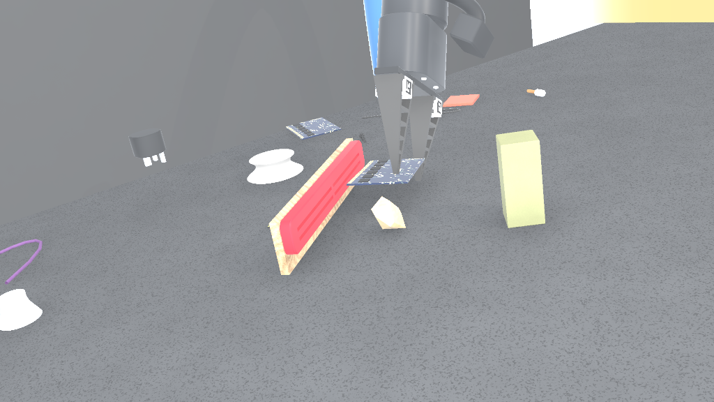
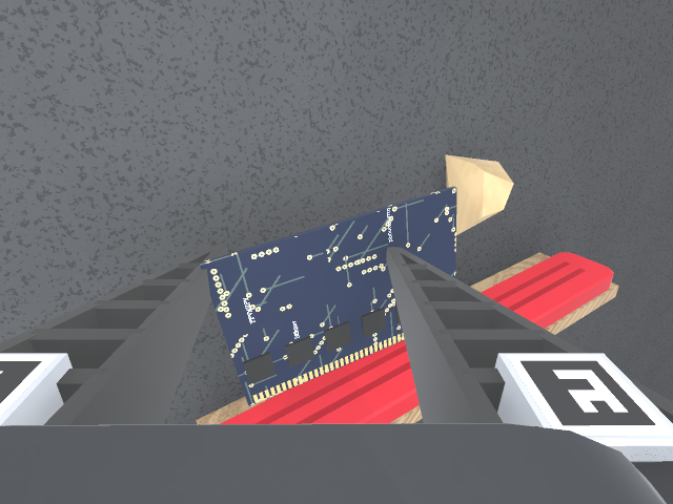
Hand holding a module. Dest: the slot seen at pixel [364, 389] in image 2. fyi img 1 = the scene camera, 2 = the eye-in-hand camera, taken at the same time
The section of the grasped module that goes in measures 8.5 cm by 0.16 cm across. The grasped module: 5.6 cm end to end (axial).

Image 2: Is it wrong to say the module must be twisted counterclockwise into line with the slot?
No

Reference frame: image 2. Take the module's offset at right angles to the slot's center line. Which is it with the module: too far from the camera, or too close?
Too far from the camera, 4 mm.

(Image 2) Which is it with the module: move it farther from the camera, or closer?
Move it closer to the camera, 4 mm.

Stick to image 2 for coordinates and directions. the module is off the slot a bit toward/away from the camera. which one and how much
away, 4 mm

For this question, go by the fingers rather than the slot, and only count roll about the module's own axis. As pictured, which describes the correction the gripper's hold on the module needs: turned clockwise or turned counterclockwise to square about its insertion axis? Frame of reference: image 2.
It needs to be turned clockwise.

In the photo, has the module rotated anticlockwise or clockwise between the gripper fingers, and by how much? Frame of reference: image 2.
It has rotated 23° anticlockwise between the fingers.

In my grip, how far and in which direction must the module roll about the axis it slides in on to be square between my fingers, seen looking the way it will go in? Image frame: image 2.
23° clockwise
